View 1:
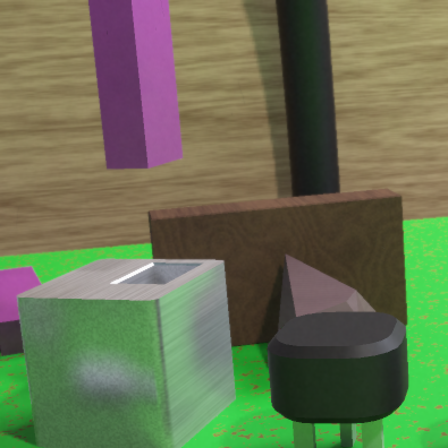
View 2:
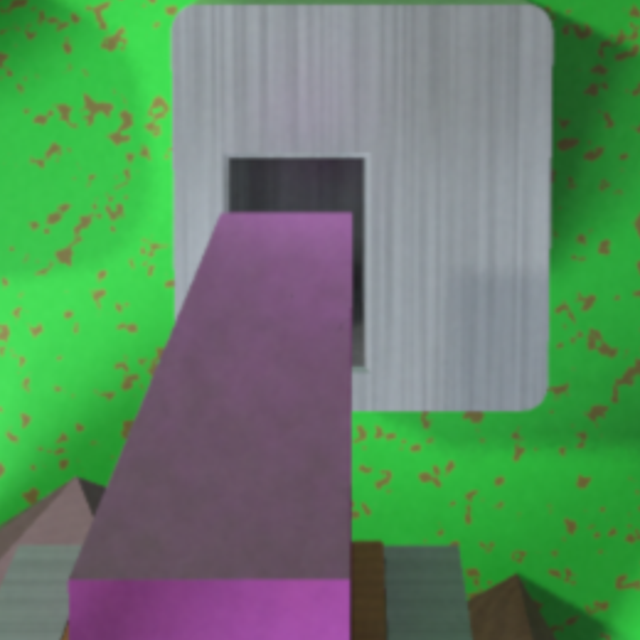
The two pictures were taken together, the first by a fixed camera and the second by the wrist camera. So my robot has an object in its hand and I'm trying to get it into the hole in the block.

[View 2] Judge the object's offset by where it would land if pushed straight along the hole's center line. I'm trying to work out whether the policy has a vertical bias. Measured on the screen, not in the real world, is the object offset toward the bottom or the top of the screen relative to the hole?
Top
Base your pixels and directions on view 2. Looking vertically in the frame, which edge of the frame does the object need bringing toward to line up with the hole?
The bottom edge
